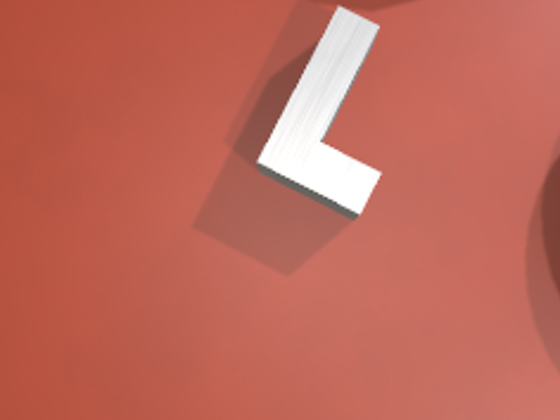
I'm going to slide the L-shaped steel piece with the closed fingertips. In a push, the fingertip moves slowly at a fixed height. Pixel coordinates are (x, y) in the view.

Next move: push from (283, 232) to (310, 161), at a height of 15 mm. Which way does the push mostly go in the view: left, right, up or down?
up

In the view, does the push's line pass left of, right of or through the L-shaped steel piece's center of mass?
Through it

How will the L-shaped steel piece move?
It slides along with almost no turn.
